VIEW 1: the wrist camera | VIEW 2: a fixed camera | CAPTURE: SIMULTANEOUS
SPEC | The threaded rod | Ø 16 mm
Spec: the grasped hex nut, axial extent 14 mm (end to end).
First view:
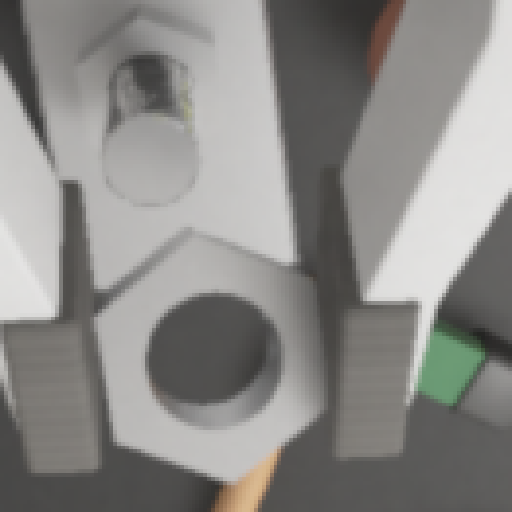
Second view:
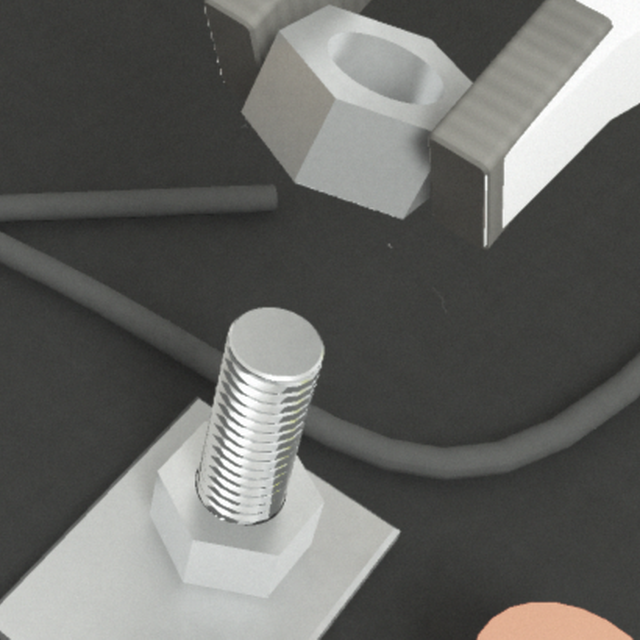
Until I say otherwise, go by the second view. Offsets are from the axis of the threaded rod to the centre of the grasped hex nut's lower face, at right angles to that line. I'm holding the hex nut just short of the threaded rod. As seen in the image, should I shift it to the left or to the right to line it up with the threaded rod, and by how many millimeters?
To the left, 2.5 mm
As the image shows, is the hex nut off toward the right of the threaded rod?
Yes
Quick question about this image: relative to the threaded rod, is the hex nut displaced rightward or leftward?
It's displaced rightward.
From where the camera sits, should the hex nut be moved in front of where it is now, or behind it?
behind
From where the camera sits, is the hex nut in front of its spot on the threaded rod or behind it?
in front
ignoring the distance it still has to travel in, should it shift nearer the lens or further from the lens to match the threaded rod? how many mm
further from the lens, 9.3 mm
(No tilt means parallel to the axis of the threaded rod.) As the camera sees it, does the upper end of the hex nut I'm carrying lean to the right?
Yes
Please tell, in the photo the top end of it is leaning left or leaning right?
right
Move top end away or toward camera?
toward
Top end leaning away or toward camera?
away
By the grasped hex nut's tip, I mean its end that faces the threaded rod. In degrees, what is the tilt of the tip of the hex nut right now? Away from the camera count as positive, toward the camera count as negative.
-12°
